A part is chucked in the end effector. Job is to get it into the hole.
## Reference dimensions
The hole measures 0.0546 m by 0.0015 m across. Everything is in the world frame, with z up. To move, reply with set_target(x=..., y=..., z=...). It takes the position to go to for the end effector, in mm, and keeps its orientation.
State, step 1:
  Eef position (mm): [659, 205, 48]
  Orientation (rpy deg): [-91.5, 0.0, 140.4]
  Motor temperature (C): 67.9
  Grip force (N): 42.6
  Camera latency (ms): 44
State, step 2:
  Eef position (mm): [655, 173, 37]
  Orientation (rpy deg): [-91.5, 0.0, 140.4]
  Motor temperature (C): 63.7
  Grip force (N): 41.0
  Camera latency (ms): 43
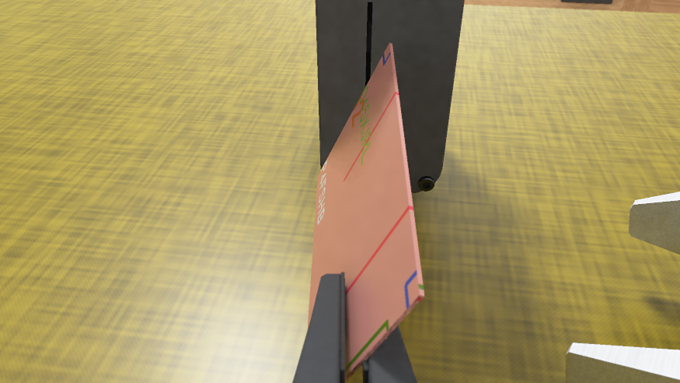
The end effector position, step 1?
[659, 205, 48]
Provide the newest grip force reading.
41.0 N
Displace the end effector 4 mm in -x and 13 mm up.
set_target(x=651, y=173, z=50)
